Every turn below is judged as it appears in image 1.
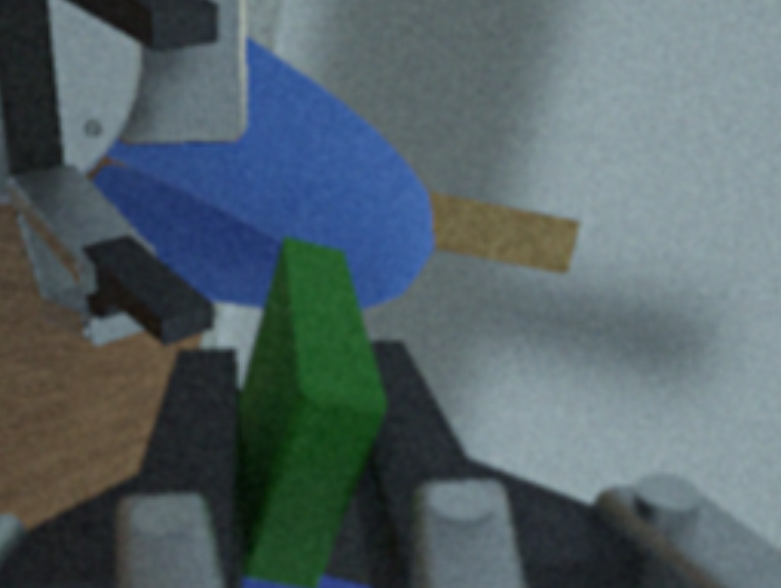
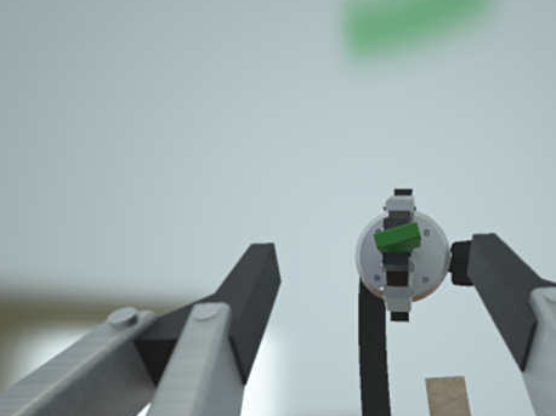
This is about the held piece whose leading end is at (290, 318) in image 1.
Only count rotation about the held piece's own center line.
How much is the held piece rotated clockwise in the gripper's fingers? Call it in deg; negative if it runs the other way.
+17
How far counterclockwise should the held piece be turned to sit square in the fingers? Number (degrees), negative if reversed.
+17
